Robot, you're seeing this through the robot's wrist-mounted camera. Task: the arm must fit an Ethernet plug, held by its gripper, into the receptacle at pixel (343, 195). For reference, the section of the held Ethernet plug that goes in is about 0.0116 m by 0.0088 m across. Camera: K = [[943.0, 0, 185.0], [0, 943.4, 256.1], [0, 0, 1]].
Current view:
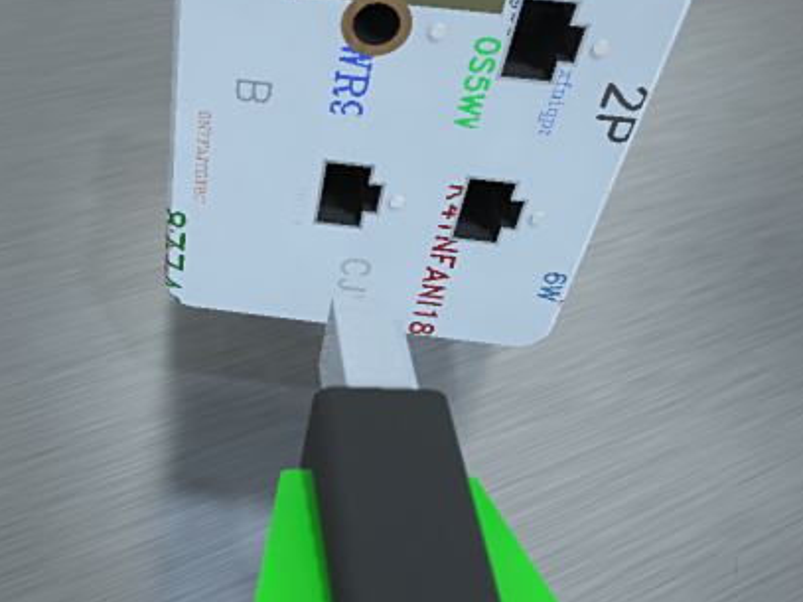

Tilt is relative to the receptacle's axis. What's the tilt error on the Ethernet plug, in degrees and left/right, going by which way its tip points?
7° left
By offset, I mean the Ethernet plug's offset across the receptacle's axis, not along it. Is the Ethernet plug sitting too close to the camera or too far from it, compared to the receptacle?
Too close
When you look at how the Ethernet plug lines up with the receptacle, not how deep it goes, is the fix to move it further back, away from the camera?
Yes
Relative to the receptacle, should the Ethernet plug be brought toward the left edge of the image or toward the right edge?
It should be brought toward the left edge.
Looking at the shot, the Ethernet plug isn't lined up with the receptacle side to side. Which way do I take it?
Left
